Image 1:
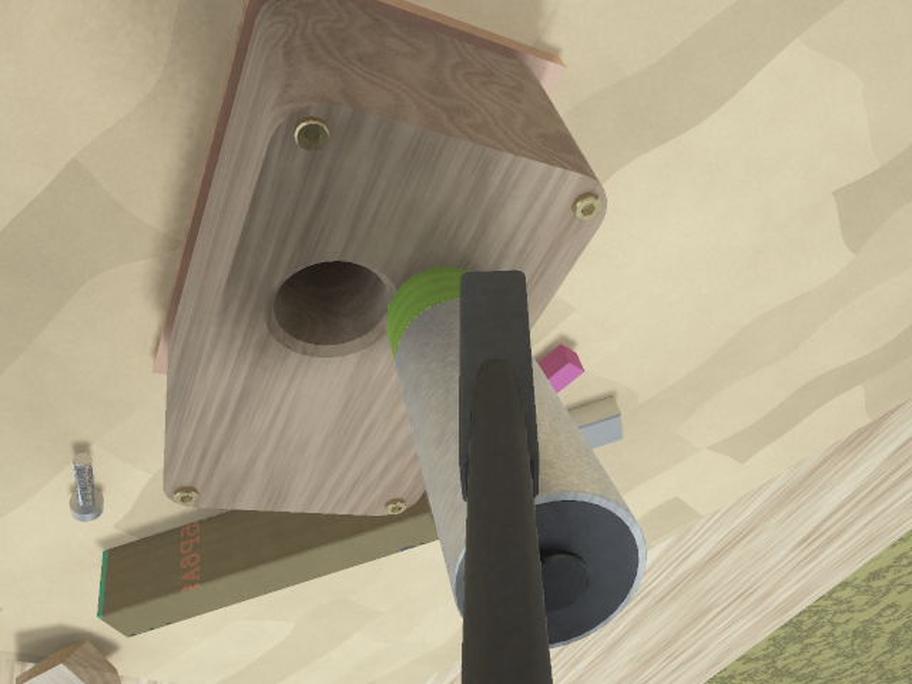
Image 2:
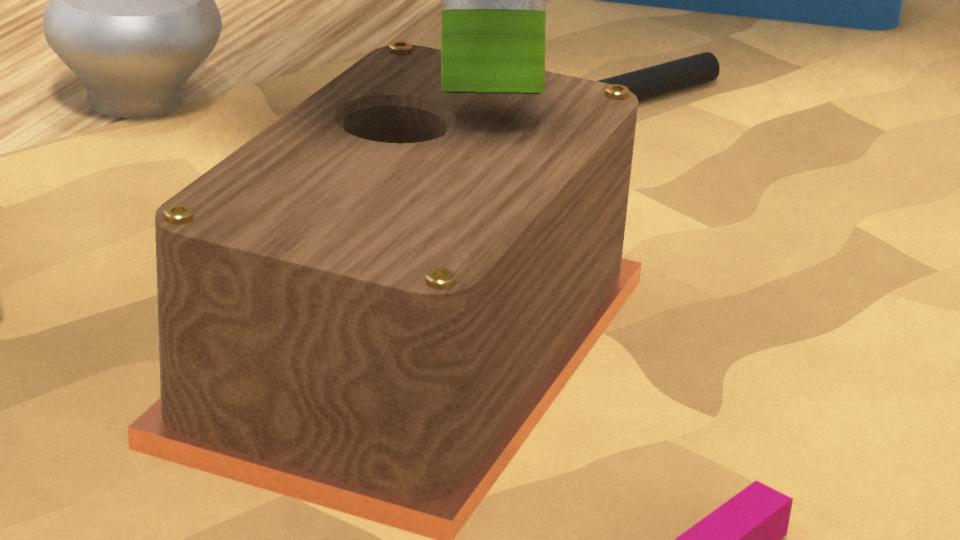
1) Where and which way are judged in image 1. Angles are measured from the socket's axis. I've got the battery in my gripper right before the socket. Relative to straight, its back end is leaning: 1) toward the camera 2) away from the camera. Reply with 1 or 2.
1
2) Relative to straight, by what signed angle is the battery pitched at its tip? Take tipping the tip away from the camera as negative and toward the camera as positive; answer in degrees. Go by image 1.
-22°
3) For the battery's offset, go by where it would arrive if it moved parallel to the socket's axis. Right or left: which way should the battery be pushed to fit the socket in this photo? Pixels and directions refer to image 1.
It should be pushed to the left.
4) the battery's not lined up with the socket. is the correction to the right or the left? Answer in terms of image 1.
to the left
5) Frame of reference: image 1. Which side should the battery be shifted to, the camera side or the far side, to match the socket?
The camera side, 2.2 mm.
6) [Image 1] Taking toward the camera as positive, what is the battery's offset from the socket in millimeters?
-2.2 mm
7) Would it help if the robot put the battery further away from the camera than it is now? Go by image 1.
No
